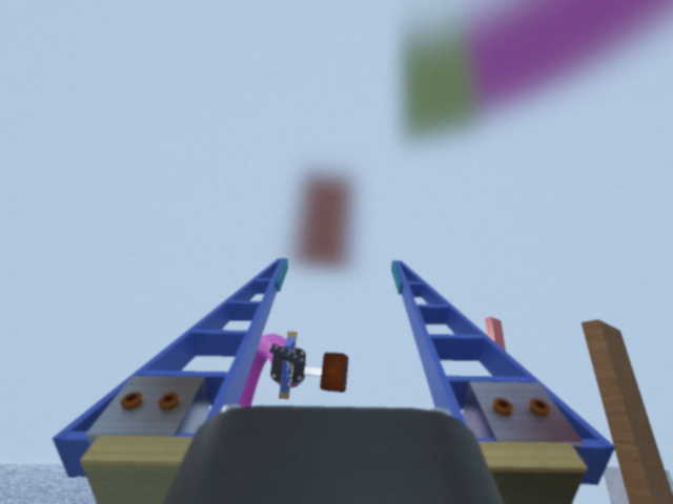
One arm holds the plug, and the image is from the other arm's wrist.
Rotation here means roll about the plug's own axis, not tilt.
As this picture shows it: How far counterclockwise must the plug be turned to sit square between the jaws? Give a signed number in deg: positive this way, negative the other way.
+19
